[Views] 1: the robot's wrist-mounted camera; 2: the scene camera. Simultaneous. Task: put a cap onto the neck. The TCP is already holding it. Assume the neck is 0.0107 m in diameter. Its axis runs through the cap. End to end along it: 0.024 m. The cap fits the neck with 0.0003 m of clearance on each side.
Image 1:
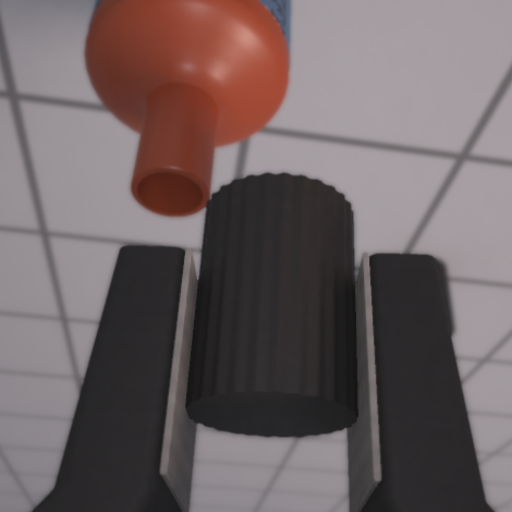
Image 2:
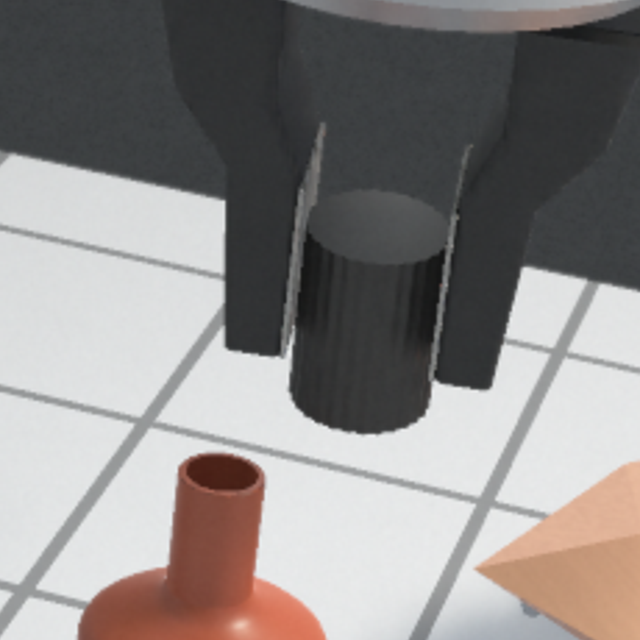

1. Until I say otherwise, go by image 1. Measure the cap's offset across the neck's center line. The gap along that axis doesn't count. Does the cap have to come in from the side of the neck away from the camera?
No
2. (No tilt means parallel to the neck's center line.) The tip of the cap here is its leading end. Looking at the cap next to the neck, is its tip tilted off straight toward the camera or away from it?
Its tip is tilted off toward the camera.
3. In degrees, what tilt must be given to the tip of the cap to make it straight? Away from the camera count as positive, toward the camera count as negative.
+5°
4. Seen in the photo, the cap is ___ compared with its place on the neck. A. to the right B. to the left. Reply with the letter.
A
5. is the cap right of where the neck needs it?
yes
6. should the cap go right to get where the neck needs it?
no
